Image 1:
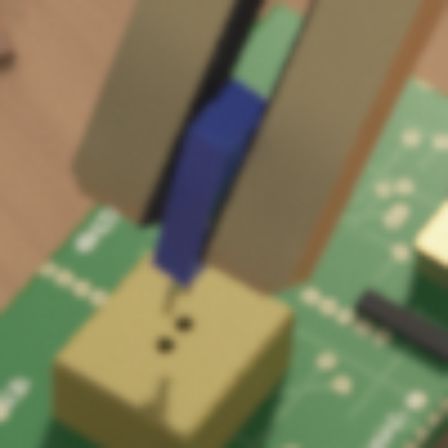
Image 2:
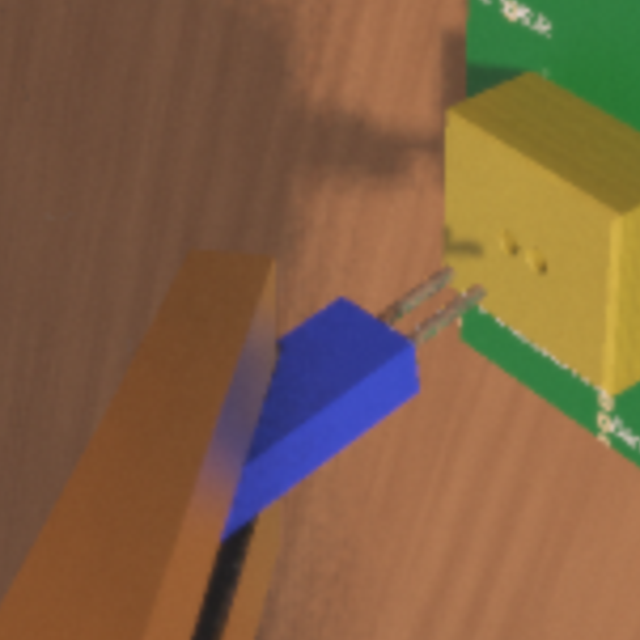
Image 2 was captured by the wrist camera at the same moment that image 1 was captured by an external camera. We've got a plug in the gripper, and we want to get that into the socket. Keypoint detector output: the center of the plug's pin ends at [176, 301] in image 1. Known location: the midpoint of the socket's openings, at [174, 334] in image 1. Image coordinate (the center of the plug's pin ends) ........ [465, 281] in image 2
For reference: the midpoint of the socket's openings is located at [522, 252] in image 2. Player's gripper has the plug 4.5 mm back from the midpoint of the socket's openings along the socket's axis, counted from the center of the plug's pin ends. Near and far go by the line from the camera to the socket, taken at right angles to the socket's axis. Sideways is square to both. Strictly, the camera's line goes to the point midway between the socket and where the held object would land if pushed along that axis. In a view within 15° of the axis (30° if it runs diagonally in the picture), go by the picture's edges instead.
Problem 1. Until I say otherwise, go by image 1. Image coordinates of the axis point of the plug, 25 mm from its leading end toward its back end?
[232, 114]

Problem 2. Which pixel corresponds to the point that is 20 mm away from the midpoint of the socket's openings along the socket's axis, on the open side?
[183, 180]

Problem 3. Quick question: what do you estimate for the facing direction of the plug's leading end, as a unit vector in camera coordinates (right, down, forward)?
[-0.17, 0.57, 0.81]

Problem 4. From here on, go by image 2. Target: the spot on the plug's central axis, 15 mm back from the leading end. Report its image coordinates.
[269, 423]

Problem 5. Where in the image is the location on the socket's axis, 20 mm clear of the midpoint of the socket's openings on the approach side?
[252, 392]

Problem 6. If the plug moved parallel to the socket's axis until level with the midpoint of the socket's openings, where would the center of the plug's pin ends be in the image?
[522, 252]

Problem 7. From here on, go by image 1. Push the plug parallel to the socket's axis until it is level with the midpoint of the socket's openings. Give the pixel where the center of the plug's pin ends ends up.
[174, 335]

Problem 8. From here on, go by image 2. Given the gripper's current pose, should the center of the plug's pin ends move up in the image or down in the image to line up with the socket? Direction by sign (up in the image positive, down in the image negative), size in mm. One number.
0

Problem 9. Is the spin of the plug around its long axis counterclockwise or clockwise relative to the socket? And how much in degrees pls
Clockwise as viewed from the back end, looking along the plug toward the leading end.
Unclear from this view: probably between 10 deg clockwise and 18 deg counterclockwise. I'd look again from closer, or from another side.

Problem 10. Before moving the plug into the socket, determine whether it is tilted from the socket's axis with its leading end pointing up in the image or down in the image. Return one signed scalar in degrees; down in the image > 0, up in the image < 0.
-7

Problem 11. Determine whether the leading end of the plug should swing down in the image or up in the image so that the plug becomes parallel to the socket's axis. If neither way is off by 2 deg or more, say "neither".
down

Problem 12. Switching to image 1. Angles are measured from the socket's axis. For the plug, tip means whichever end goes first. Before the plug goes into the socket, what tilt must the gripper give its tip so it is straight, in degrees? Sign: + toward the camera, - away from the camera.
+2°
